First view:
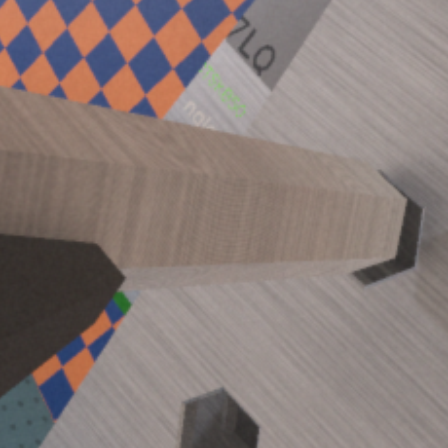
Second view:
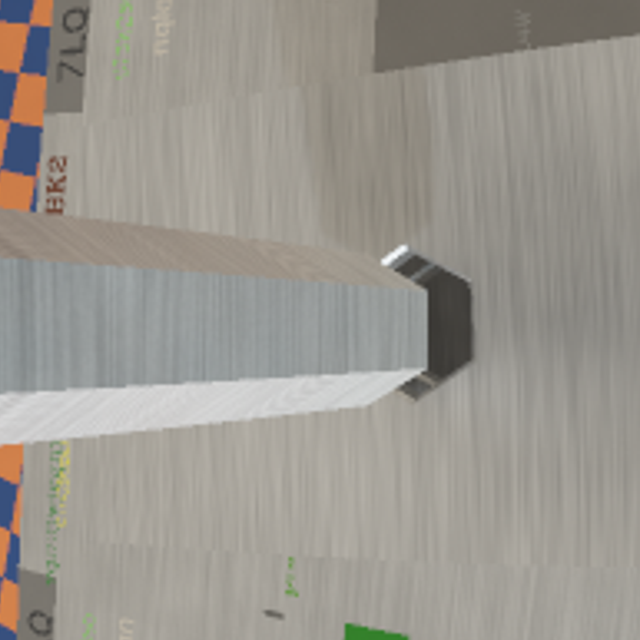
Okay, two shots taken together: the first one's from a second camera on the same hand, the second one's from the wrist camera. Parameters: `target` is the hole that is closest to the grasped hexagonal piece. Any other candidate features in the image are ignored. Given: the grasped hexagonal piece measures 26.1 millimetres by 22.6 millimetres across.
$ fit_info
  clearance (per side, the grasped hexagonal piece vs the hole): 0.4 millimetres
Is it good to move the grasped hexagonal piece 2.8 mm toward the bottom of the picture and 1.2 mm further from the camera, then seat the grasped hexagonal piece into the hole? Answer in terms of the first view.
No. Turn the grasped hexagonal piece 2.9° anticlockwise, as seen from its tail end. Then make that move, and push it straight in.
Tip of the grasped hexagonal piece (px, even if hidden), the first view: [356, 218]
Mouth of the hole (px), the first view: [371, 230]
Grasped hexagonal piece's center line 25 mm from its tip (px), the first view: [306, 215]
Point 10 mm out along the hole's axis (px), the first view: [353, 230]
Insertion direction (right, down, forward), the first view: [0.49, 0.02, 0.87]
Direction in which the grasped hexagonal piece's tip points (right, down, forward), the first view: [0.46, 0.05, 0.88]
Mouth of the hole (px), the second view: [408, 324]
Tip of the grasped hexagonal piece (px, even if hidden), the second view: [369, 329]
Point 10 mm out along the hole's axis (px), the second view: [386, 323]
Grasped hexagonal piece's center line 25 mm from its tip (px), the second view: [295, 329]
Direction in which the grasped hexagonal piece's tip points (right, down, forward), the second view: [0.57, 0.01, 0.82]
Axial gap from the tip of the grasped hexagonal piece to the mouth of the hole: 10.8 mm
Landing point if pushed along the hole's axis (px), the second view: [394, 329]
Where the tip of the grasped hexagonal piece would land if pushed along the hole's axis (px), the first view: [375, 218]
